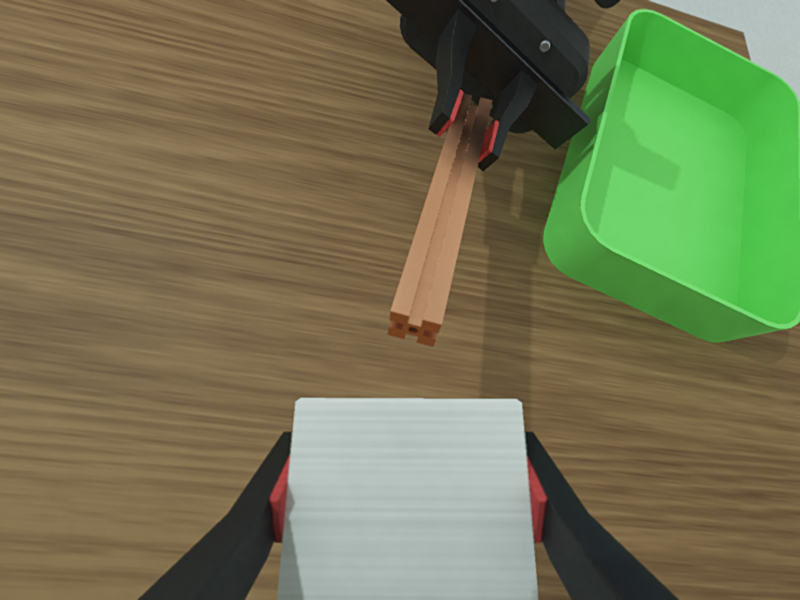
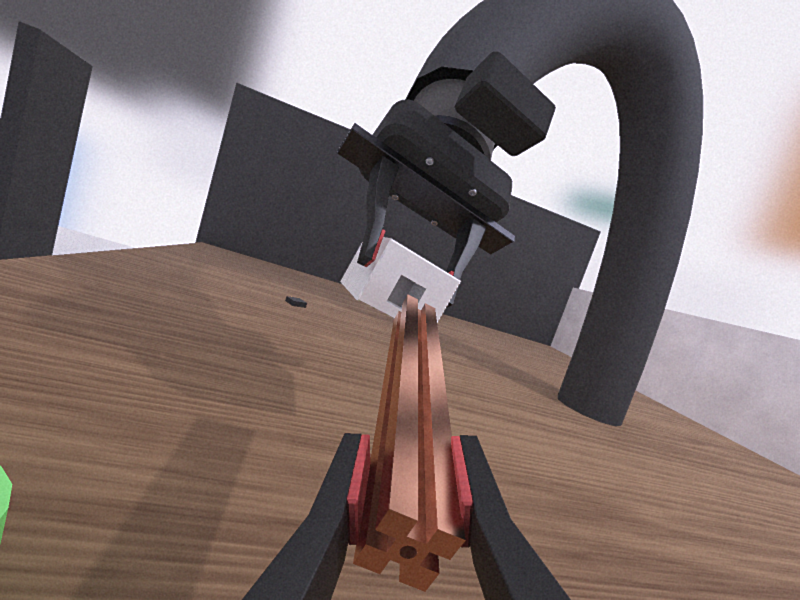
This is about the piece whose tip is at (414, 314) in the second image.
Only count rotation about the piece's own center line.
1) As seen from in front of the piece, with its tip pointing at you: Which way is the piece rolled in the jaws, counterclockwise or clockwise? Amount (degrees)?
Counterclockwise, 27°

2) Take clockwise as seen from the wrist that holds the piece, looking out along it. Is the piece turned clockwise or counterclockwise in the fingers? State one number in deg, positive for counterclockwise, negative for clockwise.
-27

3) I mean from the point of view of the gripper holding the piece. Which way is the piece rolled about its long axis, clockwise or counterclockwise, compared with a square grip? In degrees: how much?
Clockwise, 27°

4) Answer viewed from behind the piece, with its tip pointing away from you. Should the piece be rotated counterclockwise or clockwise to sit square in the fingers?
Counterclockwise
